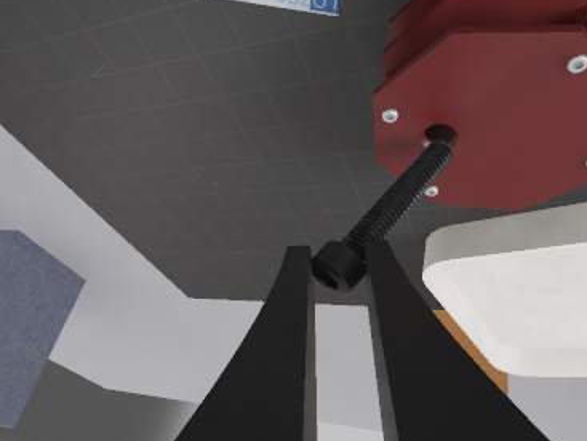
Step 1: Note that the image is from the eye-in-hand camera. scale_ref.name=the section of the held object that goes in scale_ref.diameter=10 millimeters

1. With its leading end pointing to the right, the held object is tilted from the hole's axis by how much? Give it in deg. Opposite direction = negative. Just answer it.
27

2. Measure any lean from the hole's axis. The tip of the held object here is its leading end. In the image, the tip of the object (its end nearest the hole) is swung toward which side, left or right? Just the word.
right

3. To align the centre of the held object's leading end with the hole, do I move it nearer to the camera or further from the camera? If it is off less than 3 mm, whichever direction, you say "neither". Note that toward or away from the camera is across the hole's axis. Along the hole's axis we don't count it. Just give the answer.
neither
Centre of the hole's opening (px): [438, 137]
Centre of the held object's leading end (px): [442, 150]
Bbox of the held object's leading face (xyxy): [429, 139, 454, 161]
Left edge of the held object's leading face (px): [429, 145]
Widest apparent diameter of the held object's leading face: 28 px
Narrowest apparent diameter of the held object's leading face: 19 px
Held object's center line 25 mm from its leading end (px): [400, 197]
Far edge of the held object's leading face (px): [440, 160]
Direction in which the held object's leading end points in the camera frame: [0.65, -0.68, 0.34]
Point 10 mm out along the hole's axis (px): [436, 159]
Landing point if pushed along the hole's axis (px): [443, 139]
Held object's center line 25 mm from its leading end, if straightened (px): [435, 208]
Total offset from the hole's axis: 1.7 mm
